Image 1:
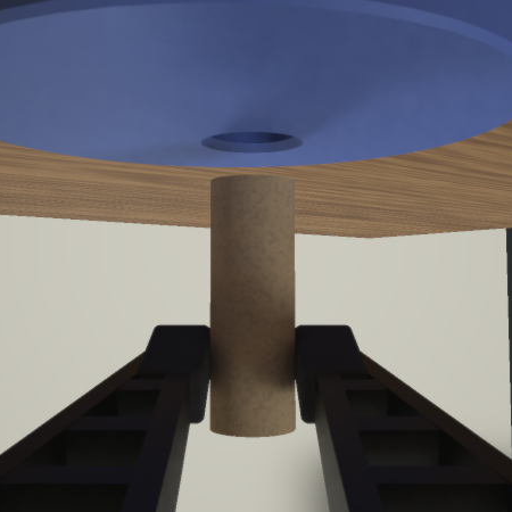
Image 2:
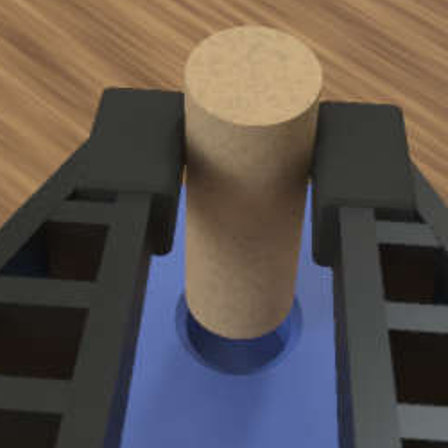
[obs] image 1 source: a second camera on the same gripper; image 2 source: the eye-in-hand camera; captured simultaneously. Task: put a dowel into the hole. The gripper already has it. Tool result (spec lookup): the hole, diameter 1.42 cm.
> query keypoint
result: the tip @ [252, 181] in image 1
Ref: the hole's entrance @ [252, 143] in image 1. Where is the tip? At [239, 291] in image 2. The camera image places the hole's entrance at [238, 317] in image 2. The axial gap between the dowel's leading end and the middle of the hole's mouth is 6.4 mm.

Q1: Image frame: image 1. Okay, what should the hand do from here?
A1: It's lined up and straight, so push it straight in.
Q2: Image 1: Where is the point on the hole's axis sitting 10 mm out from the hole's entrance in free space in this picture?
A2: [252, 202]
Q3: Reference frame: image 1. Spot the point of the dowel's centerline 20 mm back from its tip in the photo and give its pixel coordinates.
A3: [252, 301]
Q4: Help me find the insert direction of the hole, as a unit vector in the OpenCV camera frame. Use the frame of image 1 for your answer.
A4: [0.00, -1.00, 0.07]
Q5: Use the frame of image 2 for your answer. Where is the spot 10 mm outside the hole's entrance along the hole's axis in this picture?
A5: [241, 276]
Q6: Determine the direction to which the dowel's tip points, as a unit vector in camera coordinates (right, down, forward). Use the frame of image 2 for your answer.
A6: [-0.02, 0.66, 0.75]
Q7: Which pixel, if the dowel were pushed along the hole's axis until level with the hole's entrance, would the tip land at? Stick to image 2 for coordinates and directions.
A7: [238, 317]
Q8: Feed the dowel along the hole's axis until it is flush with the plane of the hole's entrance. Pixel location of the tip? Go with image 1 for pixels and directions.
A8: [252, 143]
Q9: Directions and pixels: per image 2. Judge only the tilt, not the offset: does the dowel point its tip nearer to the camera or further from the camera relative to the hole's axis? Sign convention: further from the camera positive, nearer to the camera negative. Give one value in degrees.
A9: 0
